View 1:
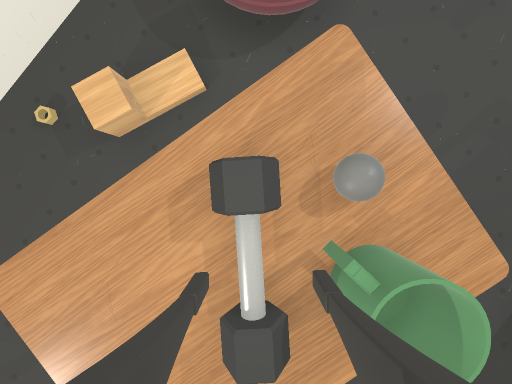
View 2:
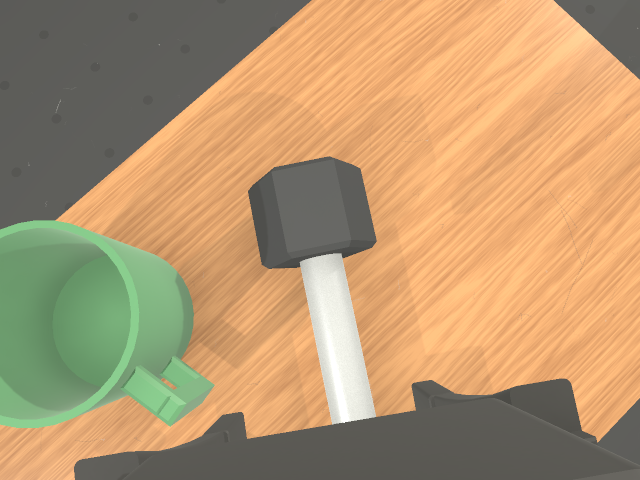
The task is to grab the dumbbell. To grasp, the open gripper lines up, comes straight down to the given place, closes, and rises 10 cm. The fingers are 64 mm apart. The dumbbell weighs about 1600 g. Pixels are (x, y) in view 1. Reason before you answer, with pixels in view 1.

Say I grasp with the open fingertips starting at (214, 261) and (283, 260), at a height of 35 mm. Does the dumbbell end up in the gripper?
Way in: clear.
The fingers overlap it by 6 mm from their tips.
They meet a corner or a slope.
That's too steep for friction to hold.
Answer: No
